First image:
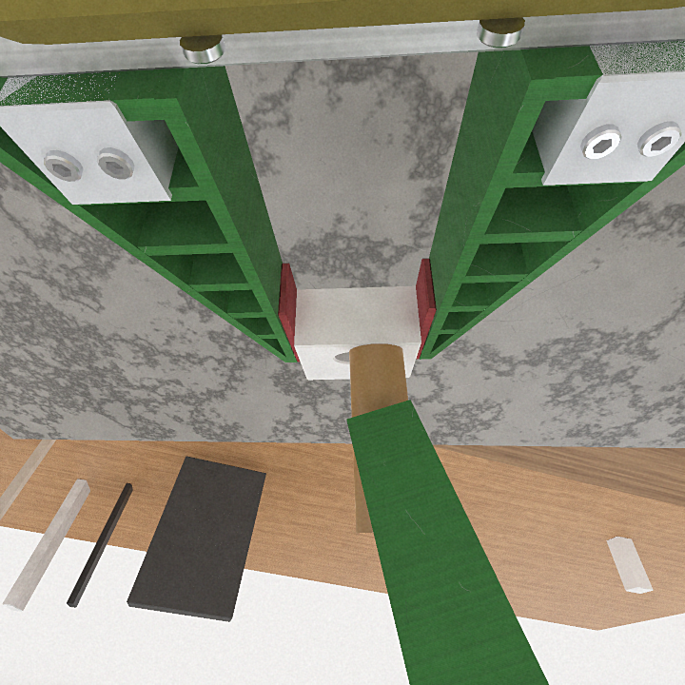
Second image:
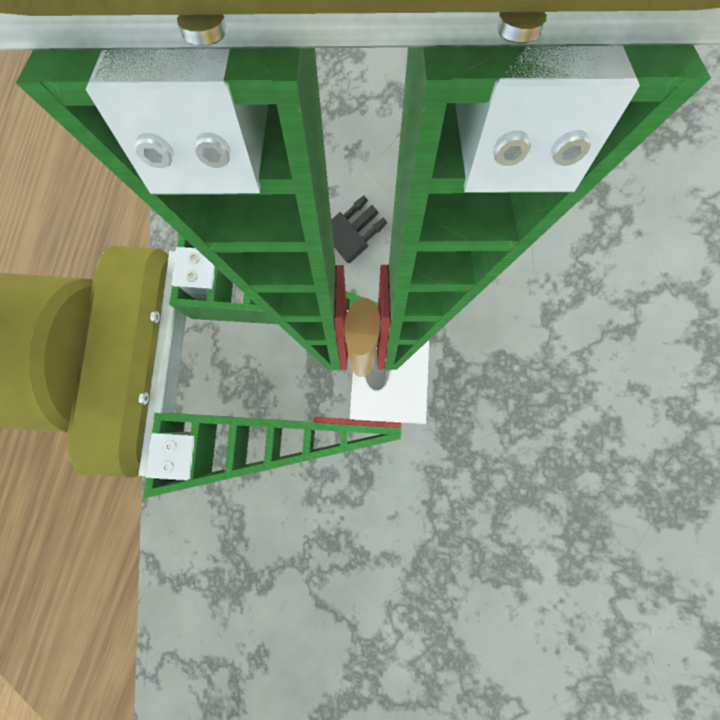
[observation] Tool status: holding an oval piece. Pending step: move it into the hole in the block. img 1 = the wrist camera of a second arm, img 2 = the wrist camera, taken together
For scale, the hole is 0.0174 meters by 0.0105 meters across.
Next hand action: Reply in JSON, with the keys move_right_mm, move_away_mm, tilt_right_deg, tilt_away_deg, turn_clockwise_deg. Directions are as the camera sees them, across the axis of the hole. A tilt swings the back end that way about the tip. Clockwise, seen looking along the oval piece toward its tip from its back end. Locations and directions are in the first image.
{"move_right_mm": -5.1, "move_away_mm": 6.4, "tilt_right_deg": -1, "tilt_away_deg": 2, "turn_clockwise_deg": -3}
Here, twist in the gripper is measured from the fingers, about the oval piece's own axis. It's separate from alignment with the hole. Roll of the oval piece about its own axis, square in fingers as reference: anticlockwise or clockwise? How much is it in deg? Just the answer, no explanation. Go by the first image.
6° clockwise
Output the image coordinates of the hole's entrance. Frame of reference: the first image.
[360, 358]
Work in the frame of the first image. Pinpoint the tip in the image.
[375, 351]
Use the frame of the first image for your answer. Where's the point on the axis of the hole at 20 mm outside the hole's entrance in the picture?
[362, 417]
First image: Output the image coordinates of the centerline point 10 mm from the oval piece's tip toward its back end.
[378, 380]
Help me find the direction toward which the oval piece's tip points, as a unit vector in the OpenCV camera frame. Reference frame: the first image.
[-0.03, -0.89, 0.45]
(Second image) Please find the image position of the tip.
[362, 356]
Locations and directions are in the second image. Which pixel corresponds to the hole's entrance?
[377, 369]
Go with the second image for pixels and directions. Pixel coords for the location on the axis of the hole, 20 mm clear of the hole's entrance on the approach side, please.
[381, 363]
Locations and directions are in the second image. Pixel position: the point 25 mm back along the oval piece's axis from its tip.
[362, 344]
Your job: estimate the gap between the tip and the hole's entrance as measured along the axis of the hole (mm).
0.4
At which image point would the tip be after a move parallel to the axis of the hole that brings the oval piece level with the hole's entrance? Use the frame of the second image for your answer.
[362, 356]
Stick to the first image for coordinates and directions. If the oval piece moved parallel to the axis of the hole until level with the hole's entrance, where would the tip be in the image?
[375, 349]
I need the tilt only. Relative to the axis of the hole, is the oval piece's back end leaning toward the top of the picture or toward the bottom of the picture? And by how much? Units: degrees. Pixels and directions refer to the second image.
1° up
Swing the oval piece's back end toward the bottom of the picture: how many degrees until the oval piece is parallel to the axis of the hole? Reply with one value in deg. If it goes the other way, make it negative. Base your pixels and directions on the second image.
1
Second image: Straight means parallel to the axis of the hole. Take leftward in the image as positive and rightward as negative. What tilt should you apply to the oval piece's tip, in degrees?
2°
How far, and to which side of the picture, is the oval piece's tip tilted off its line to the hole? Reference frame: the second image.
2° to the right
